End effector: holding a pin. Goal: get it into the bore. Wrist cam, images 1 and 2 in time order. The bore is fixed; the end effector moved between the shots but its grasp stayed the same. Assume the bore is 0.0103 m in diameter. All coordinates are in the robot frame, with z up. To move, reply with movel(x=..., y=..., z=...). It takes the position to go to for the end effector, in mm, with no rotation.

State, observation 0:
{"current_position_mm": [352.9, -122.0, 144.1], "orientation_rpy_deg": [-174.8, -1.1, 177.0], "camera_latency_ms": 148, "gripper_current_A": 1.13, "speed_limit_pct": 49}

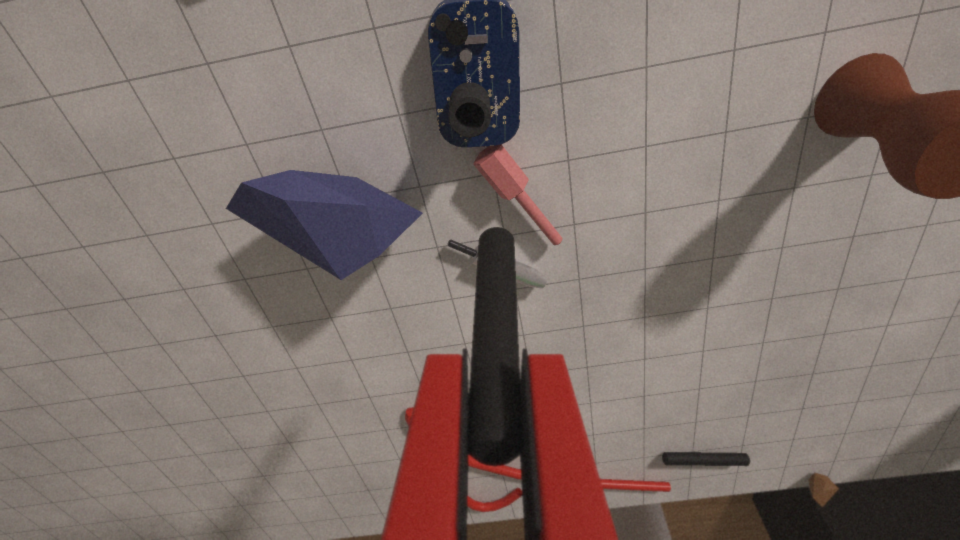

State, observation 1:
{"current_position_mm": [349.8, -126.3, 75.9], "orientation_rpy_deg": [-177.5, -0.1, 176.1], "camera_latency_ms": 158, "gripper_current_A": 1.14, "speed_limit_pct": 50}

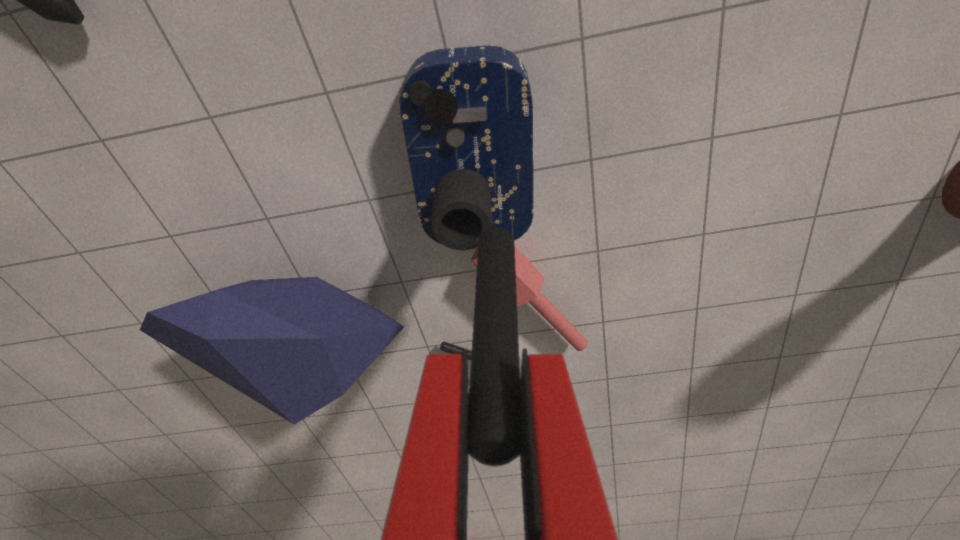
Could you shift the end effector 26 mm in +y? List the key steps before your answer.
Now at [349.8, -126.3, 75.9]
Move by [0.0, 26.0, 0.0]
x: 349.8 + 0.0 = 349.8
y: -126.3 + 26.0 = -100.3
z: 75.9 + 0.0 = 75.9
So: movel(x=349.8, y=-100.3, z=75.9)

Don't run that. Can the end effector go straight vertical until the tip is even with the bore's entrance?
movel(x=349.8, y=-126.3, z=71.7)

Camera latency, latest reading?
158 ms
